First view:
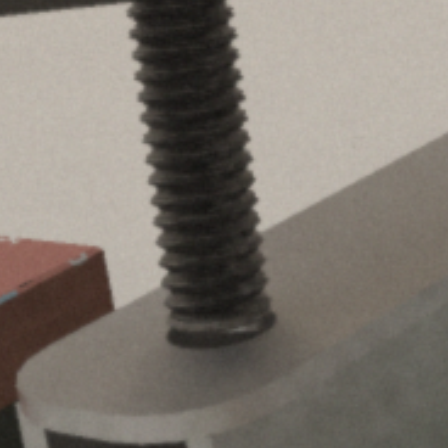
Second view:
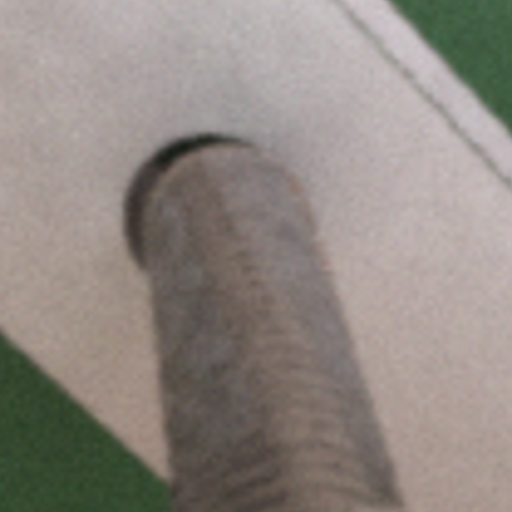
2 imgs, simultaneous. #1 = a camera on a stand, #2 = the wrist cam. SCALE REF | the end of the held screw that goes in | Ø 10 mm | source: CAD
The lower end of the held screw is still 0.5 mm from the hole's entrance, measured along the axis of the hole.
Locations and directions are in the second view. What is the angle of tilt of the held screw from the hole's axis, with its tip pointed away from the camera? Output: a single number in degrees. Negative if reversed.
-2
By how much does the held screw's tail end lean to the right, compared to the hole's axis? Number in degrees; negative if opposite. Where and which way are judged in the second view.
5
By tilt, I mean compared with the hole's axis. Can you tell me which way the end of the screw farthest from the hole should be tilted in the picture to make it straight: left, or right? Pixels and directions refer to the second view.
Left
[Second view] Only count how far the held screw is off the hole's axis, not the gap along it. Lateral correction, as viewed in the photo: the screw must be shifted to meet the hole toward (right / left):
Left
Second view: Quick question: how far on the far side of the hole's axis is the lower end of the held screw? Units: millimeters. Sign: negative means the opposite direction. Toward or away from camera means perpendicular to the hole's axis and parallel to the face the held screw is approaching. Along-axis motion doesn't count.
-0.1
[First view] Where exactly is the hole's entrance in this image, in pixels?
[221, 327]
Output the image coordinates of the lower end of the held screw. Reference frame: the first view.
[219, 318]
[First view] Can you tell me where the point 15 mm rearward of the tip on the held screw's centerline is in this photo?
[199, 162]
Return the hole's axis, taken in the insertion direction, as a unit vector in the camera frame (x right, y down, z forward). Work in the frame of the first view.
[0.11, 0.95, 0.29]
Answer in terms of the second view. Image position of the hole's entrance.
[210, 220]
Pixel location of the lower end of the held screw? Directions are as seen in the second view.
[227, 222]
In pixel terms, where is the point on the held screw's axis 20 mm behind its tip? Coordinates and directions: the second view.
[256, 361]
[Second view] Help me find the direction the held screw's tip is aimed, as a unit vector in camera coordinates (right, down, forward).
[-0.13, -0.48, 0.87]
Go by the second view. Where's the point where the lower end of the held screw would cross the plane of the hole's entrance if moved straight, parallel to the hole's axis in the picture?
[227, 219]
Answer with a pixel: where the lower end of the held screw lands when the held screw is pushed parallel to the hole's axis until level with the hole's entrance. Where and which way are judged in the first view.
[220, 323]
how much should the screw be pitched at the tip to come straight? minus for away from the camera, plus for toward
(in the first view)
-4°
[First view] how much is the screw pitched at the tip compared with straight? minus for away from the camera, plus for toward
+4°
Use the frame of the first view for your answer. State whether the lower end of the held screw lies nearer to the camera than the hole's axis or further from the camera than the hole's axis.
further
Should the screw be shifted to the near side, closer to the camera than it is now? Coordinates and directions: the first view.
Yes
